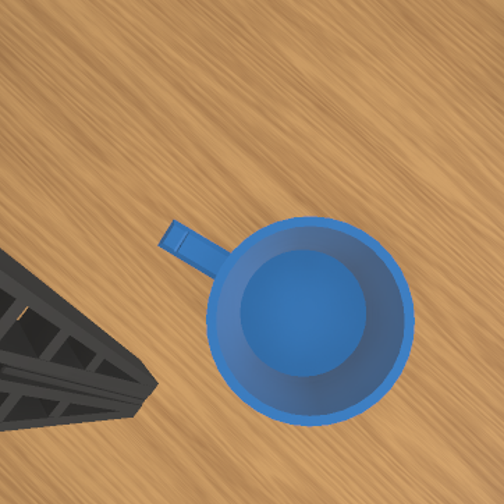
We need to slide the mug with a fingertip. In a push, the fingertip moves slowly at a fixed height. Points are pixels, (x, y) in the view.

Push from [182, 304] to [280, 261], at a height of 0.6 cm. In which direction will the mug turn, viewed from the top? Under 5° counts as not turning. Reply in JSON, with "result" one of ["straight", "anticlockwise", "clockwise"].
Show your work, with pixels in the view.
In the view, it goes mostly right.
The center of mass is at [293, 307].
The push's line passes above the center of mass.
Pushing right, above the center of mass, turns it clockwise.
Answer: {"result": "clockwise"}
